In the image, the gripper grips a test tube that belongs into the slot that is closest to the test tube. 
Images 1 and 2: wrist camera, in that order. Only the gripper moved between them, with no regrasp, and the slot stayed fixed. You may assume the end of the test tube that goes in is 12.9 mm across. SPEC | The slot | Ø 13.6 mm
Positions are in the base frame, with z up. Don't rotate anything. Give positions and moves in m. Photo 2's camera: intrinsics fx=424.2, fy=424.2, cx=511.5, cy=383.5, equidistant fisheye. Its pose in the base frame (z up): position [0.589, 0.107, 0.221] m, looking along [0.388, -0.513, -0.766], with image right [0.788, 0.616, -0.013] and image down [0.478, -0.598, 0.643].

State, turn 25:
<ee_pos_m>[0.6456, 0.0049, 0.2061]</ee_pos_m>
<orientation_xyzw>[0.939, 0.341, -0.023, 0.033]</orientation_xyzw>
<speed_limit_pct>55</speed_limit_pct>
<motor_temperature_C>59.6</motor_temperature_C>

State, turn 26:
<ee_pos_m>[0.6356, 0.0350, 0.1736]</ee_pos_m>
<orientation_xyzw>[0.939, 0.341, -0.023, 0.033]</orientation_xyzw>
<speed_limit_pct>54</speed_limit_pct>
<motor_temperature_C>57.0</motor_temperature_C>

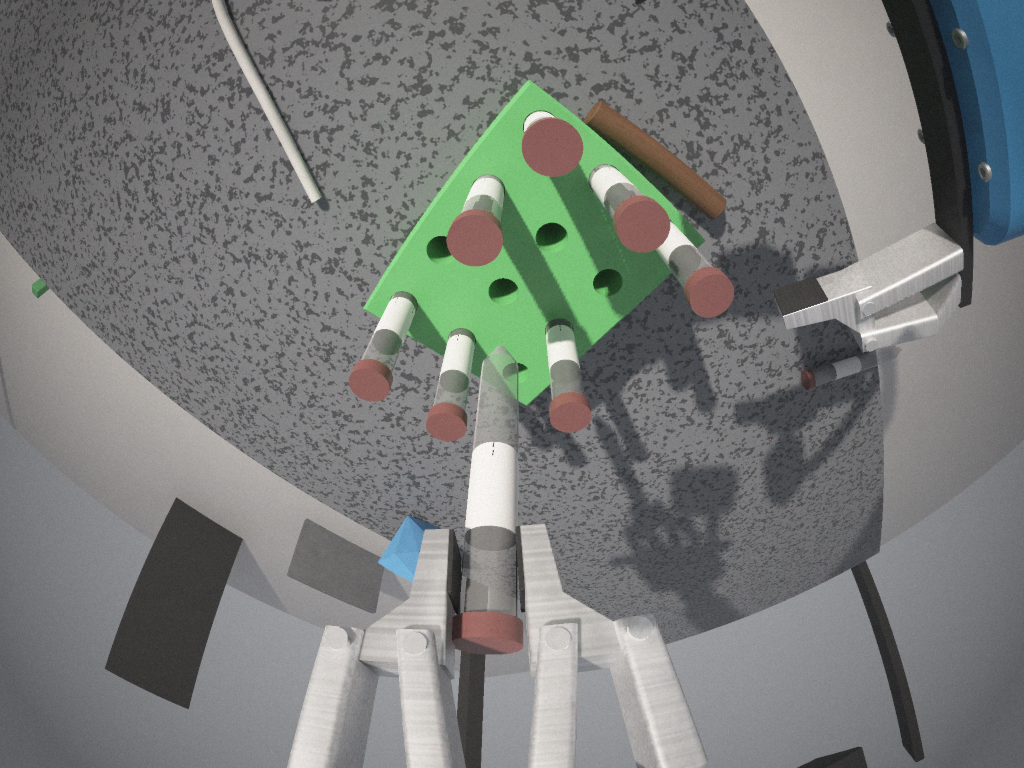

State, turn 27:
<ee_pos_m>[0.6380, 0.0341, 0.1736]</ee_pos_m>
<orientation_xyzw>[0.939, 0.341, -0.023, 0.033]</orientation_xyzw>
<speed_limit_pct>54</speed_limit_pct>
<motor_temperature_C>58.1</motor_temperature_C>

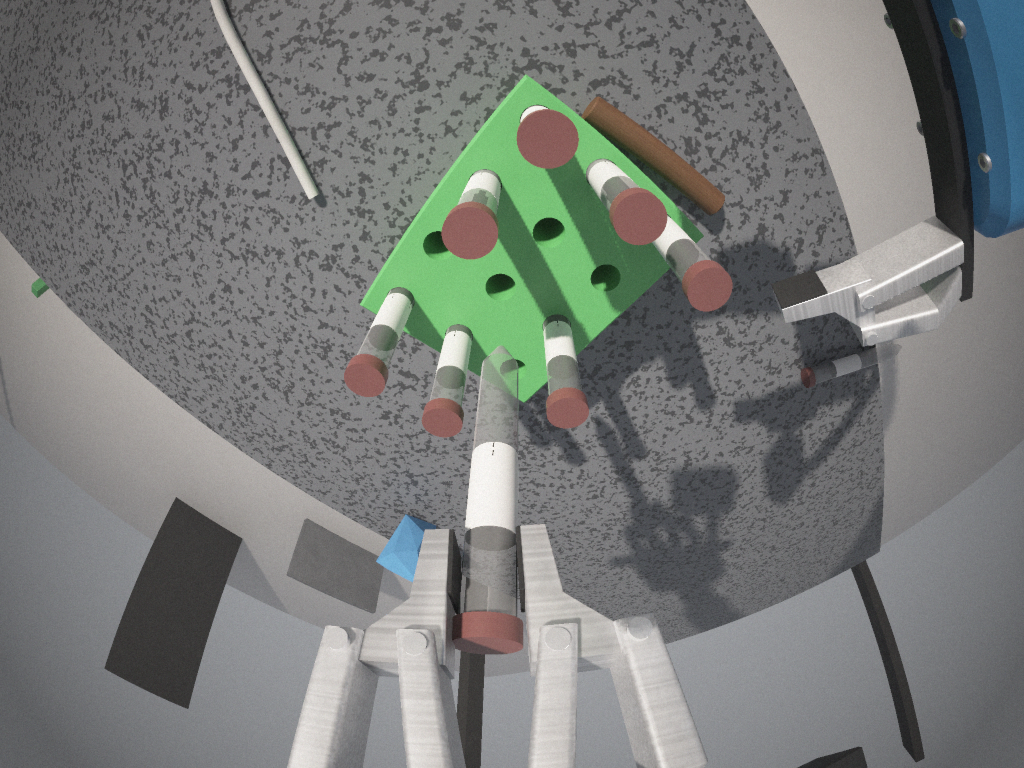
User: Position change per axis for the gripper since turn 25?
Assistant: [-0.0076, 0.0292, -0.0325]
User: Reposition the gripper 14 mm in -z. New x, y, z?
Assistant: [0.6380, 0.0341, 0.1596]
